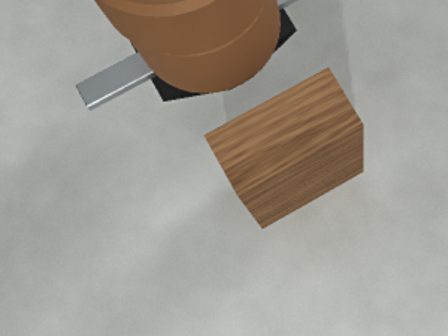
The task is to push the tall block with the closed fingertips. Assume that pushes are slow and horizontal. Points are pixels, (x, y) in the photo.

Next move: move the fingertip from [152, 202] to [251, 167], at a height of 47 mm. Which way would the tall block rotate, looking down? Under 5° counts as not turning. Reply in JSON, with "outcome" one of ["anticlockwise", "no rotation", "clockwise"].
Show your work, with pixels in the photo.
In the photo, it goes mostly right.
The center of mass is at [292, 155].
The push's line passes through the center of mass.
Pushing right, through the center of mass, slides it with almost no turn.
Answer: {"outcome": "no rotation"}
